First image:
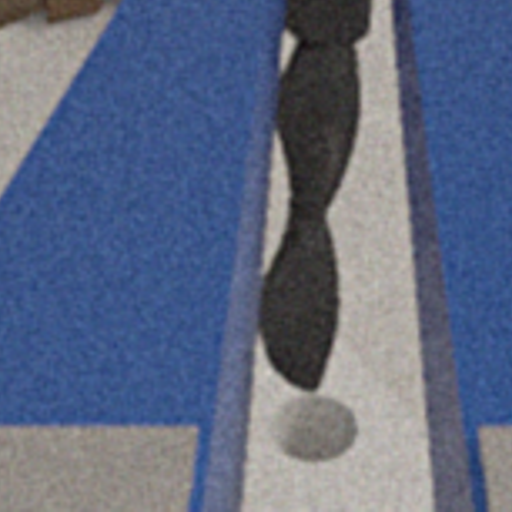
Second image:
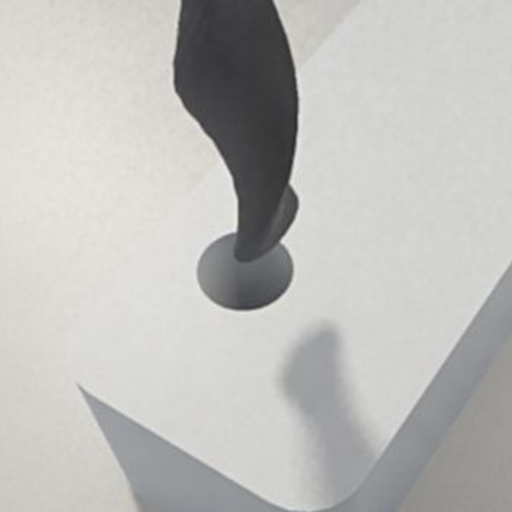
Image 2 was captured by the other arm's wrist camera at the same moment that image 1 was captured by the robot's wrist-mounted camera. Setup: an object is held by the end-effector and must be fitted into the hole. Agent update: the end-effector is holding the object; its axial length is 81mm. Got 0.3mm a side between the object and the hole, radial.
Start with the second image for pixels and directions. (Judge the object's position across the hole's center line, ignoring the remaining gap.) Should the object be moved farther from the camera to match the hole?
Yes
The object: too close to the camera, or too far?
Too close
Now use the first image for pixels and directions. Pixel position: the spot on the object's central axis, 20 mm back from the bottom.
(305, 220)
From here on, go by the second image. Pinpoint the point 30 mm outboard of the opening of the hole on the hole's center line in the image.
(214, 74)
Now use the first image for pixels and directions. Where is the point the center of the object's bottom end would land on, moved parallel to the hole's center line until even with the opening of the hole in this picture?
(288, 440)
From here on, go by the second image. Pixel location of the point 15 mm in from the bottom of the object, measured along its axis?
(244, 121)
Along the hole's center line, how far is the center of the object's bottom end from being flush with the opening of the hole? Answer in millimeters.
11 mm
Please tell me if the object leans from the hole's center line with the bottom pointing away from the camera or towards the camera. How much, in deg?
2.1° towards
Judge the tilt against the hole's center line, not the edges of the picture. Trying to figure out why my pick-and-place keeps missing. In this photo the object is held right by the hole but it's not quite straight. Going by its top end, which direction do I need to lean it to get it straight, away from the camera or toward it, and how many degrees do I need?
Toward the camera, 2.1°
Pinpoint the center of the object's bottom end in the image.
(266, 226)
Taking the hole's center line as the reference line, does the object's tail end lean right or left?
left
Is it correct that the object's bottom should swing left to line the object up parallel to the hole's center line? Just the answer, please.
yes
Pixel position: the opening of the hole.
(245, 270)
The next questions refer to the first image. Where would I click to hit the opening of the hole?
(313, 427)
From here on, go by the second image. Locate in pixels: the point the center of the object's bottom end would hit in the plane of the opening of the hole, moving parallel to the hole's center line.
(273, 284)
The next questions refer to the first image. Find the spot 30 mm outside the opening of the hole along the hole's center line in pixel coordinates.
(323, 222)
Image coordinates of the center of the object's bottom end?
(291, 366)
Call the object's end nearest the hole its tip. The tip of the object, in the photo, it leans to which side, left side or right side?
left
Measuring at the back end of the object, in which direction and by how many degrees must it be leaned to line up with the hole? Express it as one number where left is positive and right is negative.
+2.9°
